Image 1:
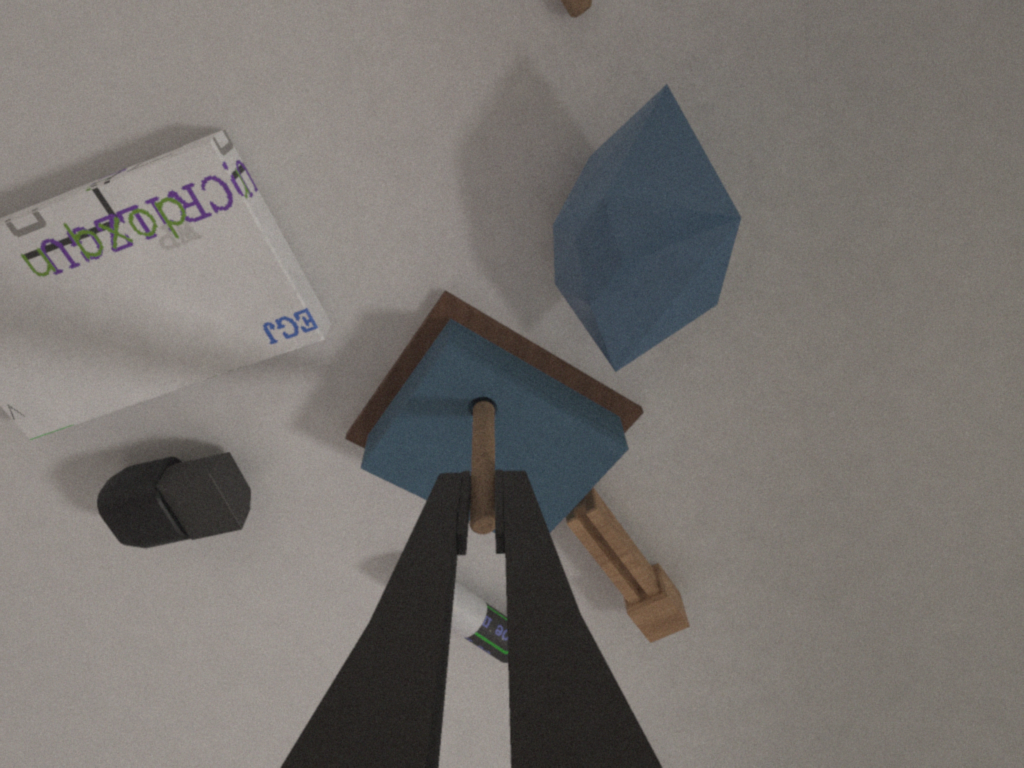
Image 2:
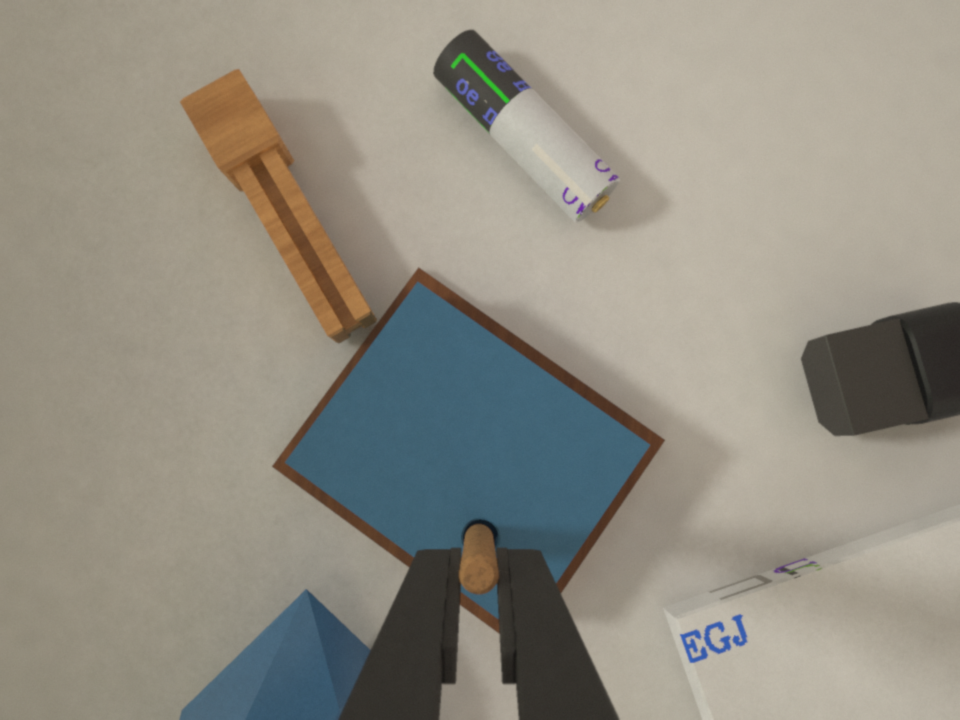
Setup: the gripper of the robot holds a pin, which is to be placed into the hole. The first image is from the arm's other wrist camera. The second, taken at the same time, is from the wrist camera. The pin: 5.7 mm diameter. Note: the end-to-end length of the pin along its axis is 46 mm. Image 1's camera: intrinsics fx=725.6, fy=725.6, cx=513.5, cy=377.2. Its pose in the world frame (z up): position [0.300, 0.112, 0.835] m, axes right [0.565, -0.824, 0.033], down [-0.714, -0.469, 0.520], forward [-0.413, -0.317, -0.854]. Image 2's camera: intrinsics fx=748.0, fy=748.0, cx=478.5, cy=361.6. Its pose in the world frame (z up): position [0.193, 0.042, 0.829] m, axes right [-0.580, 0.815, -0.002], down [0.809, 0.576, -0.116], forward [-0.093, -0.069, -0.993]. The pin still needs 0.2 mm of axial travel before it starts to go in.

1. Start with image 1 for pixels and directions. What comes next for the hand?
It's lined up and straight, so push it straight in.
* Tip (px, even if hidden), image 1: [483, 408]
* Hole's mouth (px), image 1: [482, 408]
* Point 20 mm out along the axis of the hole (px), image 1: [482, 453]
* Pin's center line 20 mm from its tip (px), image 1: [483, 453]
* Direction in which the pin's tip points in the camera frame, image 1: [-0.03, -0.52, 0.85]
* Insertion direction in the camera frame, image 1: [-0.03, -0.52, 0.85]
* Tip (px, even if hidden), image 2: [478, 538]
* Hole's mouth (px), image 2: [480, 537]
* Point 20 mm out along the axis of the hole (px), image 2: [480, 550]
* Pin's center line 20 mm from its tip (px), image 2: [478, 551]
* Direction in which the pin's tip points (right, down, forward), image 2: [0.00, 0.12, 0.99]
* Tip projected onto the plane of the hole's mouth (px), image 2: [478, 538]
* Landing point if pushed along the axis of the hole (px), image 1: [483, 408]
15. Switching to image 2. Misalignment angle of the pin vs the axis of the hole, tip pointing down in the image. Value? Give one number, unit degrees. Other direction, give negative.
0.1
